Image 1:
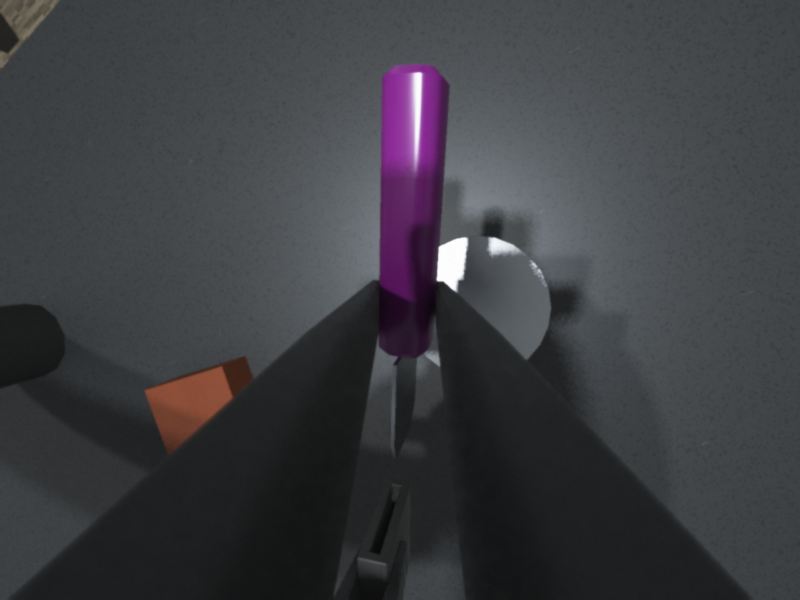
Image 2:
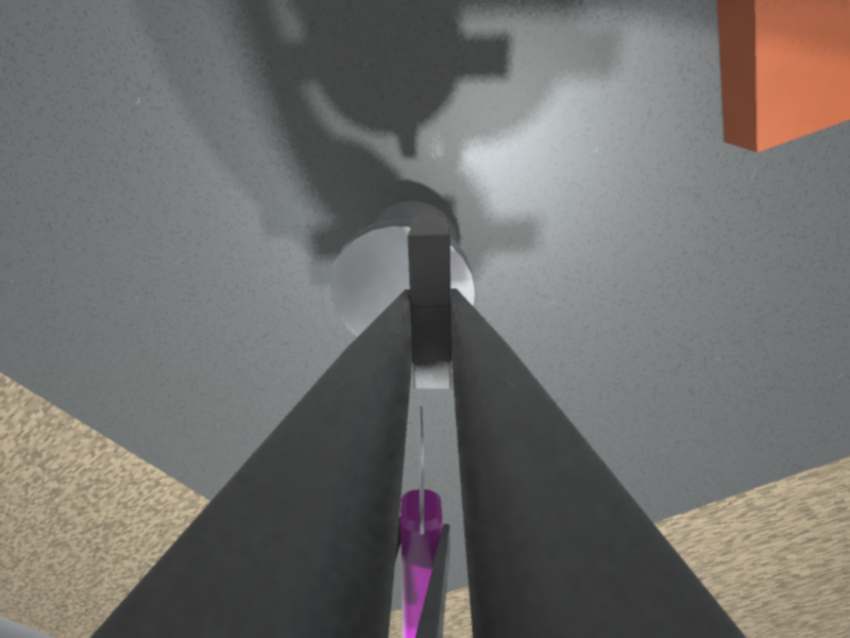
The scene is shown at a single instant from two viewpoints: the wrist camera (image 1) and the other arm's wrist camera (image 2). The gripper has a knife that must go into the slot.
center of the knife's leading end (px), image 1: (402, 442)
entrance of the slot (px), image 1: (386, 515)
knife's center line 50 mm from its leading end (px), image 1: (408, 292)
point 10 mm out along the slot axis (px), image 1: (386, 490)
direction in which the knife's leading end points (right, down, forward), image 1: [-0.03, 0.95, 0.32]
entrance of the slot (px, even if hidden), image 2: (432, 360)
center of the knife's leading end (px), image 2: (421, 420)
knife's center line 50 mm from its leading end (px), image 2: (421, 540)
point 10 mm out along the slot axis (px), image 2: (433, 392)
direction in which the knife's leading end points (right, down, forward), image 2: [0.01, -0.94, -0.35]
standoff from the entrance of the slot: 23.9 mm
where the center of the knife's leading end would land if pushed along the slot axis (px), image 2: (419, 350)
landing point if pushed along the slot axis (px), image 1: (402, 501)
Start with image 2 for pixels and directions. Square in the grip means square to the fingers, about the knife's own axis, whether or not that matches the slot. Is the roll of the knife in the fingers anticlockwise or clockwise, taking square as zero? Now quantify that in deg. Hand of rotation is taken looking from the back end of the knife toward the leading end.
clockwise, 14.3 deg
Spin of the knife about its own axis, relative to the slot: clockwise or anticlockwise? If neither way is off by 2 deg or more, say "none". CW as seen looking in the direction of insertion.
clockwise
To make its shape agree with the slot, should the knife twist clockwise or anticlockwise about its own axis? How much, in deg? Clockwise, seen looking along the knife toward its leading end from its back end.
anticlockwise, 2.8 deg
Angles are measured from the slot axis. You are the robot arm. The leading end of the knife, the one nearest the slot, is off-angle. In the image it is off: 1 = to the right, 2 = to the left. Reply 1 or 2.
1
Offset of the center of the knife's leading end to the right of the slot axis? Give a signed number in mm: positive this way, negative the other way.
-3.7
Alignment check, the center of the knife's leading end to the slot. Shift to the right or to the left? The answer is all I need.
right
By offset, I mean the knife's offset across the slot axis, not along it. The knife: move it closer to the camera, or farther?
Closer
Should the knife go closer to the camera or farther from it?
Closer
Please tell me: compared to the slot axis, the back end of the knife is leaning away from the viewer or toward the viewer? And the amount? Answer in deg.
0.0 deg
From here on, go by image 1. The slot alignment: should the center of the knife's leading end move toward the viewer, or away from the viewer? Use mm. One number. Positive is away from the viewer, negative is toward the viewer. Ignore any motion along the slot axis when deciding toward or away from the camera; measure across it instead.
-5.4
